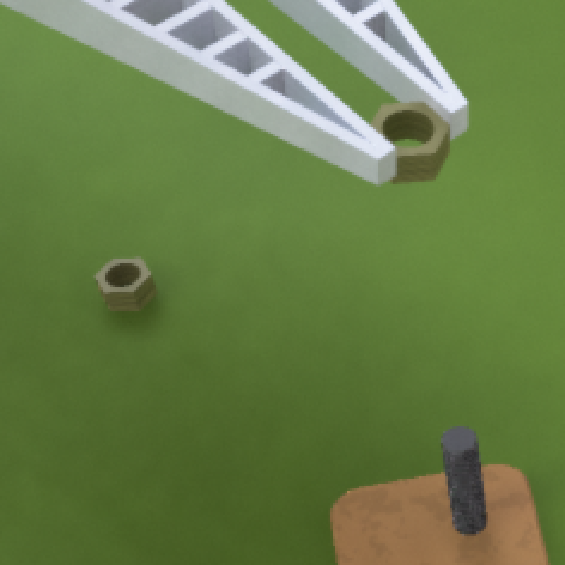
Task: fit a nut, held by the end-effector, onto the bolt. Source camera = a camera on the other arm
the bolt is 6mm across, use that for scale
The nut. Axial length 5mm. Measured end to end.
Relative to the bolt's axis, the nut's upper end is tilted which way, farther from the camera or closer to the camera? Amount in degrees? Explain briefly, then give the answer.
If it were straight, the nut would be seen about 53° from end-on
It's seen about 46° from end-on
Its upper end leans 53 - 46 = 7° closer to the camera, so its bottom points farther from the camera
Answer: closer, 7°
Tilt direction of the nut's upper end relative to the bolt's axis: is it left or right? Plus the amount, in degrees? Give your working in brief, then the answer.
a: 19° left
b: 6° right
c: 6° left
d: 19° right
Bottom at [408, 157]
10 mm back along its center line: [408, 99]
If it were straight, that would be at [399, 93]
The difference has a component of 8.0 px right
At about 7.8 px/mm, that's 8.0 / 7.8 = 1.0 mm
Its upper end leans asin(1.0 / 10) = 6° that way, so its bottom points left
Answer: b
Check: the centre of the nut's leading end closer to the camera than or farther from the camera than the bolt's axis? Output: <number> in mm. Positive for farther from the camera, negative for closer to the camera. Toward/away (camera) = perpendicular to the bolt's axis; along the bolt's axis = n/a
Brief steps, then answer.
Bottom at [408, 157], bolt at [458, 438]
Gap along the axis ≈ 53.2 mm
Pushed straight on, it lands at [448, 431]
Its miss has a component of 8.7 px farther from the camera
Scale that way ≈ 4.6 px/mm
Offset = 8.7 / 4.6 = 1.9 mm
Answer: 1.9
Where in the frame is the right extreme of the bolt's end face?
[477, 436]
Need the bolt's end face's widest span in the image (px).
36 px
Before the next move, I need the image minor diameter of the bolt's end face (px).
27 px
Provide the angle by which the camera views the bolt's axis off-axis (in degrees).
43°
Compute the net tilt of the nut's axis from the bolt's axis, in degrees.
9°
